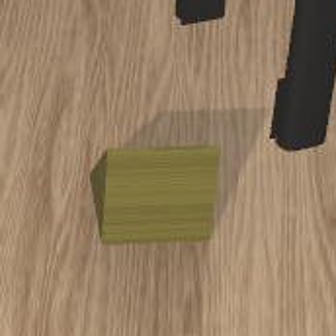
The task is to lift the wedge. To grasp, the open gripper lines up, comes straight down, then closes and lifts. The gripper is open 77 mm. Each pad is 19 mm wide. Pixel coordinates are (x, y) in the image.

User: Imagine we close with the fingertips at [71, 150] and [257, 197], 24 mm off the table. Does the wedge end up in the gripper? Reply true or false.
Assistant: true
